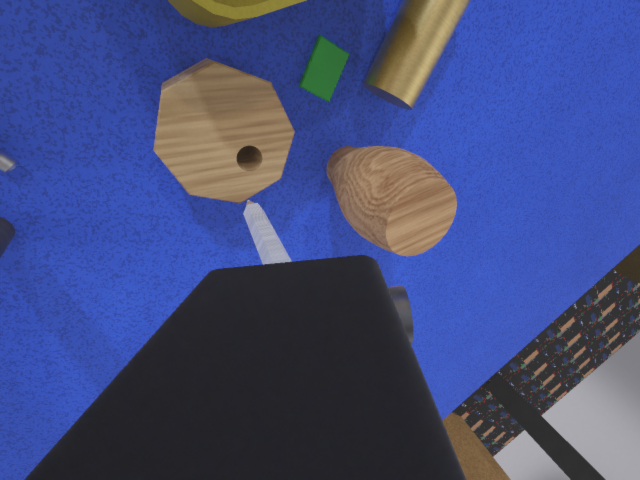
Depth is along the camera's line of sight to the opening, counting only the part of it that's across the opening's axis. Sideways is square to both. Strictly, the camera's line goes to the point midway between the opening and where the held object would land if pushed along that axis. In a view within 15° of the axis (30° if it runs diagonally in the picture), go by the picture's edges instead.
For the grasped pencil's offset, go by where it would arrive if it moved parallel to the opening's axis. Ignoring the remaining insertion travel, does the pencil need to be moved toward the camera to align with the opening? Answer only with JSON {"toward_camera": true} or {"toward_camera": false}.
{"toward_camera": true}

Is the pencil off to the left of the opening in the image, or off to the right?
It's off to the left.

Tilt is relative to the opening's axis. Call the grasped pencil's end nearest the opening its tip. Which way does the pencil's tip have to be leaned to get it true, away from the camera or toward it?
Toward

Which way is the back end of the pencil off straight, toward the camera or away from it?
Toward the camera, by 6°.
